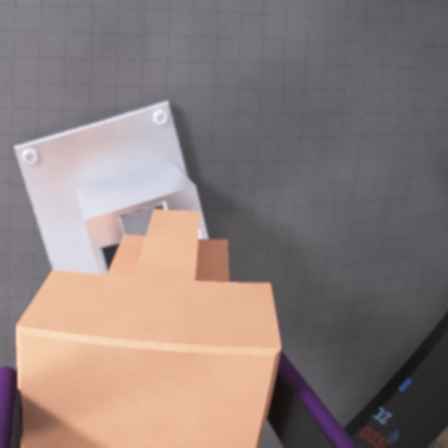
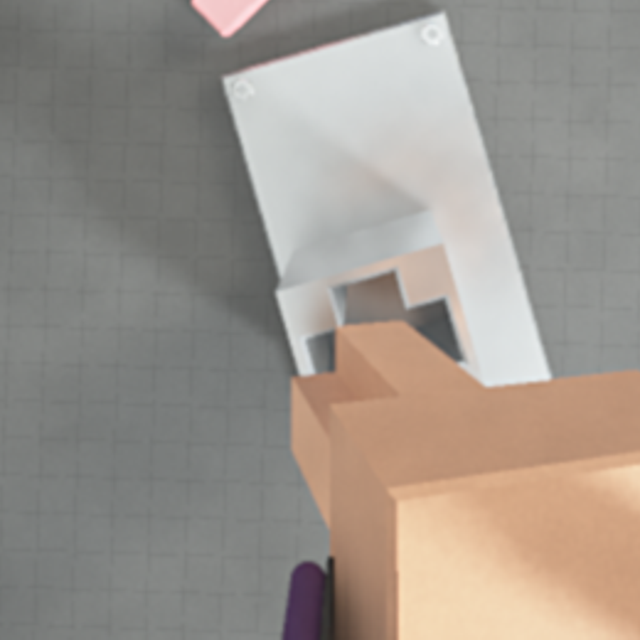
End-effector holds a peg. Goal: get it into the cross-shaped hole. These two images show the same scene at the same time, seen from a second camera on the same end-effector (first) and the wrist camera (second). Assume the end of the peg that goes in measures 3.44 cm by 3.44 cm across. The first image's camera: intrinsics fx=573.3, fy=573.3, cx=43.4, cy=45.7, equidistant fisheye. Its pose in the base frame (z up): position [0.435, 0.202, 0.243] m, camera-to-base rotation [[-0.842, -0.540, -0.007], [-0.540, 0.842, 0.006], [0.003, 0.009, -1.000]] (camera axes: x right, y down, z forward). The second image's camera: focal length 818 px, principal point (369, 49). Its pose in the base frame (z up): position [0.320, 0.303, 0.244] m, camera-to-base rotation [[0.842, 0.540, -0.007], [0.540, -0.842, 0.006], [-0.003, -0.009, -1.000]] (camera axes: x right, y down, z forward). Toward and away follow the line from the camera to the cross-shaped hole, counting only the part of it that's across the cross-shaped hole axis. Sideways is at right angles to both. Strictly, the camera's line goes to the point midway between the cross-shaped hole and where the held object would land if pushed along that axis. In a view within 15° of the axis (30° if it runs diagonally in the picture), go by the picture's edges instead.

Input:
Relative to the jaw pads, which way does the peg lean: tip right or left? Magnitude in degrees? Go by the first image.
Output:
right, 16°
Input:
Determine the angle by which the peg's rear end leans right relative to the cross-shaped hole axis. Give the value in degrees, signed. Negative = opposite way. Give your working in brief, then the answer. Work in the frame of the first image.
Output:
Tip at (174, 258)
50 mm back along its center line: (159, 338)
If it were straight, that would be at (216, 327)
The difference has a component of 54.6 px left
At about 3.99 px/mm, that's 54.6 / 3.99 = 13.7 mm
Its rear end leans asin(13.7 / 50) = 16° that way, so its tip points right
Answer: -16
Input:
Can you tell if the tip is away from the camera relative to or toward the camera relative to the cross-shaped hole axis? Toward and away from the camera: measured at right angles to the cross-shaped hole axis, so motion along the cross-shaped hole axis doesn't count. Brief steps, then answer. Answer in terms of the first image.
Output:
The first image: tip at (174, 258), cross-shaped hole at (153, 254)
The second image: tip at (370, 404), cross-shaped hole at (384, 351)
Let g be the gap along the axis, d the offset away from the first image's camera, and s the offset to the right in the first image
s ≈ 5.4 mm
In the first image it looks 4.3 mm out along the axis: 0.41 g + 0.91 d - 0.03 s = 4.3
In the second image it looks 10.6 mm out along the axis: 0.34 g - 0.84 d + 0.43 s = 10.6
Solving: g = 17.3 mm, d = -2.9 mm
Answer: toward
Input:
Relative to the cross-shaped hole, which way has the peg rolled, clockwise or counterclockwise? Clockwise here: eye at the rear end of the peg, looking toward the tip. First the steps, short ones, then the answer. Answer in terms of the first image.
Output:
Across its tip, its midline runs from (123, 254) to (225, 260)
Matched to the cross-shaped hole, that would run from (124, 267) to (224, 247)
So it's rolled about 16° clockwise
Answer: clockwise
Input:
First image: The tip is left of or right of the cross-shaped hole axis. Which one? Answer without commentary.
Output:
right
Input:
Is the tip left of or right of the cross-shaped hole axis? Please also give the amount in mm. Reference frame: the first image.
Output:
right, 5.4 mm
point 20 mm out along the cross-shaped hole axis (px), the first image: (165, 276)
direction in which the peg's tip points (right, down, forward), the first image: [0.28, -0.07, 0.96]
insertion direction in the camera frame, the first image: [0.00, -0.01, 1.00]
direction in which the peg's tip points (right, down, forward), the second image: [-0.28, 0.07, 0.96]
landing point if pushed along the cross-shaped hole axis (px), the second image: (370, 373)
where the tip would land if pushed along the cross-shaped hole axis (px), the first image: (163, 241)
